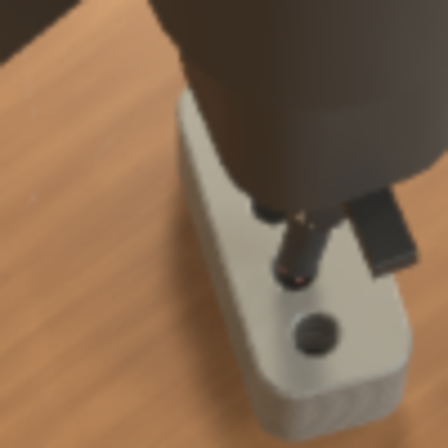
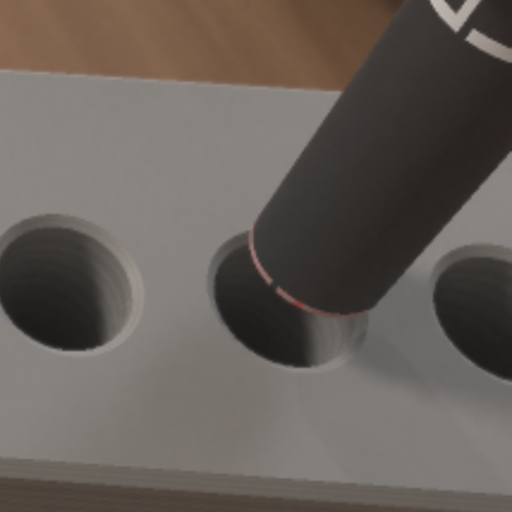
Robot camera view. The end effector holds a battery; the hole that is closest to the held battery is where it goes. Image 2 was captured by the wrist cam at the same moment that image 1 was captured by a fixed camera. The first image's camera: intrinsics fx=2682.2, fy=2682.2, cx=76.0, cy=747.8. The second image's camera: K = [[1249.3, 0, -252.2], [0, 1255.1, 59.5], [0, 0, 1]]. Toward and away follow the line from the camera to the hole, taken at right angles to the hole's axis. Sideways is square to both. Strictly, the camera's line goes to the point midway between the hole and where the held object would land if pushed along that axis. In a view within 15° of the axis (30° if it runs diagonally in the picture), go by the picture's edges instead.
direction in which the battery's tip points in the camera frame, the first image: [-0.06, 0.24, 0.97]
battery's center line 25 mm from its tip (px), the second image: (479, 47)
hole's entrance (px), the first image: (294, 267)
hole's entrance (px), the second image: (286, 298)
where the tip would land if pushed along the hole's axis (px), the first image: (297, 268)
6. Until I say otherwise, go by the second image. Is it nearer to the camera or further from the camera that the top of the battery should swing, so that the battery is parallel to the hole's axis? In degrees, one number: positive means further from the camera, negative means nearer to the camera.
-6.0
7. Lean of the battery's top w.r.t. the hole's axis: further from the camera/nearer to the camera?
further
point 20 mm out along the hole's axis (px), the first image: (297, 229)
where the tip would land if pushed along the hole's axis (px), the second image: (291, 291)
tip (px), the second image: (314, 261)
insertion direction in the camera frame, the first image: [0.04, 0.28, 0.96]
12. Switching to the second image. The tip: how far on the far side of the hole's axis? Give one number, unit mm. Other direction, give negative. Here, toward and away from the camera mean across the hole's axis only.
1
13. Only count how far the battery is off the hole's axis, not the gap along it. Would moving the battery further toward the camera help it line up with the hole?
Yes
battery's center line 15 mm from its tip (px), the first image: (307, 232)
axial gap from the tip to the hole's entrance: 5 mm
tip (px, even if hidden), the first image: (298, 259)
